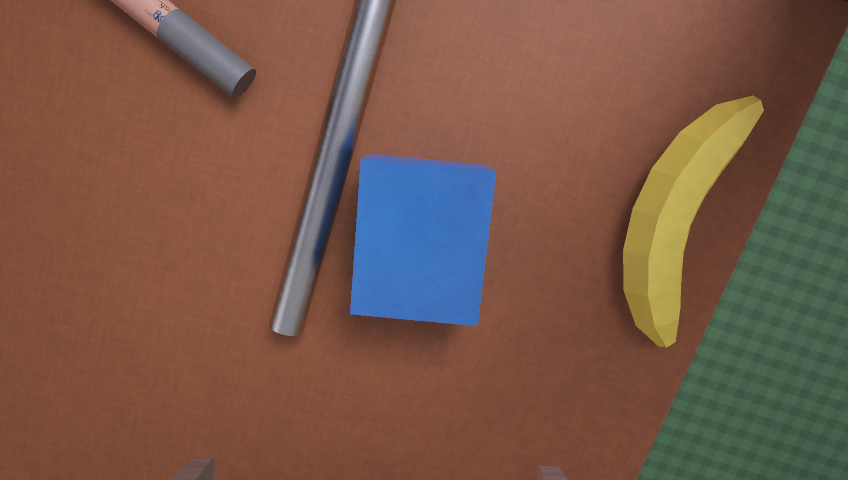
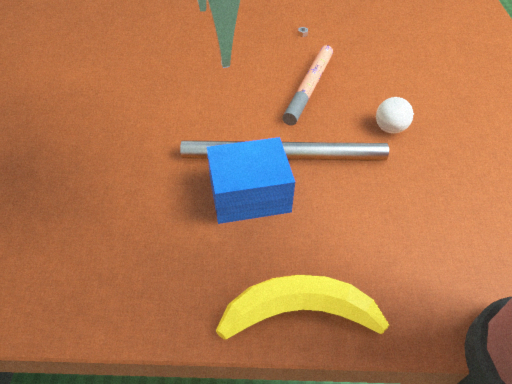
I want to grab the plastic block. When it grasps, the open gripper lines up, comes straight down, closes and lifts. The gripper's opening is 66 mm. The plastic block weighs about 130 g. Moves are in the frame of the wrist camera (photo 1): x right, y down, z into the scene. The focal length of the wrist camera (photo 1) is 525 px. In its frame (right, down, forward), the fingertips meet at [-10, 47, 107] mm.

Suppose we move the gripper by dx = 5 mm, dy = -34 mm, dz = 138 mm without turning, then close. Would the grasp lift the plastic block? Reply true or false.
true

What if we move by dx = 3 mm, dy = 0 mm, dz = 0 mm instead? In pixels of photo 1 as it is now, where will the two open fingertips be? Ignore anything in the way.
[227, 465] and [550, 473]
